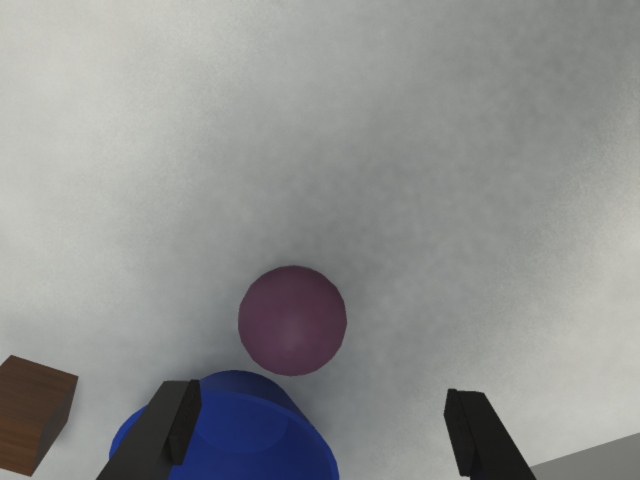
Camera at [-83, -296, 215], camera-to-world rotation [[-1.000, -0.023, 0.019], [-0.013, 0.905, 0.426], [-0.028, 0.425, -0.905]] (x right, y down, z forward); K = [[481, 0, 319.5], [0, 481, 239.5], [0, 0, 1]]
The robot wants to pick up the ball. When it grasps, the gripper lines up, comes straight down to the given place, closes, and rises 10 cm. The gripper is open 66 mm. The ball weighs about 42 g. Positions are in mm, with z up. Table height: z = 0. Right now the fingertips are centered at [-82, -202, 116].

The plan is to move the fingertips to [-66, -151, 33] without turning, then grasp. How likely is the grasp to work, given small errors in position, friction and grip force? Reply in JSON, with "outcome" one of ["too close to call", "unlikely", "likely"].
{"outcome": "too close to call"}

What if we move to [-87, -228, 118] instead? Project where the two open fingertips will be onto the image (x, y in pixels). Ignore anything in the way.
[207, 315] and [479, 324]

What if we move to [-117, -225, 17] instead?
[332, 193] and [484, 197]
